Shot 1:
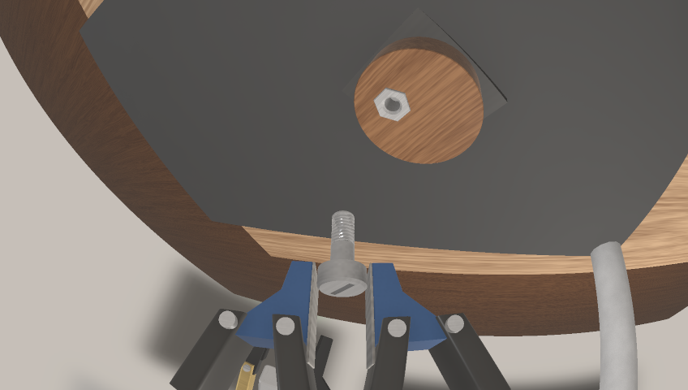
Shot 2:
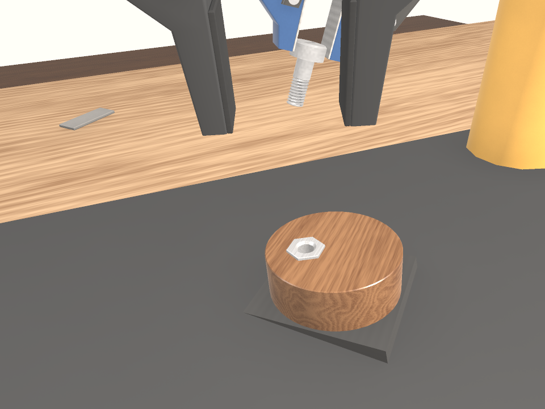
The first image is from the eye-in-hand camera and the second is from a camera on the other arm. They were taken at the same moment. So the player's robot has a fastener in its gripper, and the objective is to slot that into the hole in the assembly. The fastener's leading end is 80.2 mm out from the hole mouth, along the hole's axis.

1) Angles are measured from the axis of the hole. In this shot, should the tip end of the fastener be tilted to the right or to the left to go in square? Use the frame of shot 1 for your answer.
It should be tilted to the right.
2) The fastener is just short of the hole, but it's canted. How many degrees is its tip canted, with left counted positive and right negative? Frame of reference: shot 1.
+18°
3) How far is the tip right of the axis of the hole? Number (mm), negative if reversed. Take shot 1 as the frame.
0.5
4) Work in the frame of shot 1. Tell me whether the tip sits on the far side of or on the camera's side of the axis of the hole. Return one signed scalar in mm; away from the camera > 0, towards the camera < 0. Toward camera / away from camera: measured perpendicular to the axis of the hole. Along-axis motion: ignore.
0.9
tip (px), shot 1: (343, 216)
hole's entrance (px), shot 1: (391, 105)
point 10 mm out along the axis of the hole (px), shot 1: (387, 114)
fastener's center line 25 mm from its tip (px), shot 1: (342, 282)
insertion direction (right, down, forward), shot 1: [0.34, -0.71, 0.62]
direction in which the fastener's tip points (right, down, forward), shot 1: [0.01, -0.75, 0.66]
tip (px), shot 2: (294, 104)
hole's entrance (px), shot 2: (305, 246)
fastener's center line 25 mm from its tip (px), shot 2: (308, 47)
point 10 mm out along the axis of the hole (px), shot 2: (304, 231)
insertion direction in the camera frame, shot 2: [0.10, 0.86, 0.49]
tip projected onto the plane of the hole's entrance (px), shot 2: (306, 247)
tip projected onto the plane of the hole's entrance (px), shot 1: (392, 107)
